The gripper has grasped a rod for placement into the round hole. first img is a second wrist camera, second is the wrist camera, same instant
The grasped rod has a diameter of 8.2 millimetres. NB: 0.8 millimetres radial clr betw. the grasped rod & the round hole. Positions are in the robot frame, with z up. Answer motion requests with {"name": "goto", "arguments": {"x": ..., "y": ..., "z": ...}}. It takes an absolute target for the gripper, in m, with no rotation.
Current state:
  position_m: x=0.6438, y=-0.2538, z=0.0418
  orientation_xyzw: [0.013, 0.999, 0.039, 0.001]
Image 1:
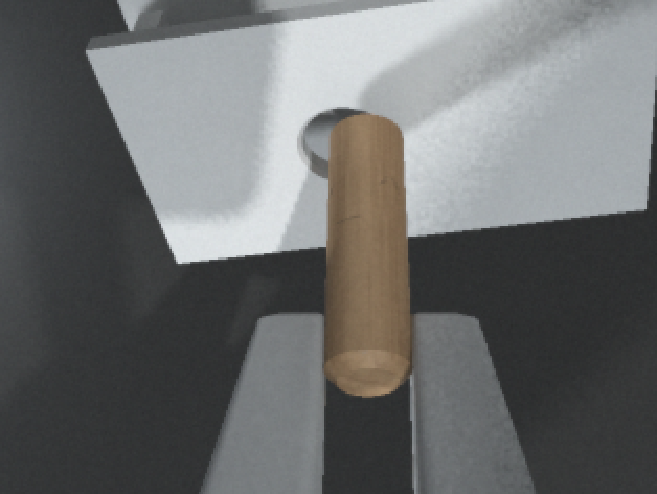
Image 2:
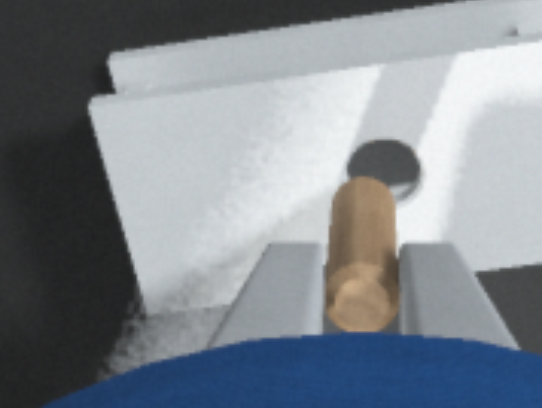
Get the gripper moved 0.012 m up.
{"name": "goto", "arguments": {"x": 0.6438, "y": -0.2538, "z": 0.0538}}
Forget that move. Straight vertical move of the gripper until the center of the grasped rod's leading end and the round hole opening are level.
{"name": "goto", "arguments": {"x": 0.6438, "y": -0.2538, "z": 0.0400}}
